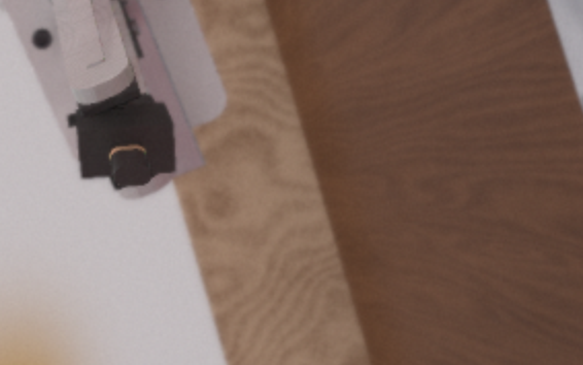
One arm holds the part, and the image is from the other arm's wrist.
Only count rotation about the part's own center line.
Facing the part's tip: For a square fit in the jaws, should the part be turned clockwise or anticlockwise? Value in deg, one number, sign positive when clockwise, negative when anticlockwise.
-19
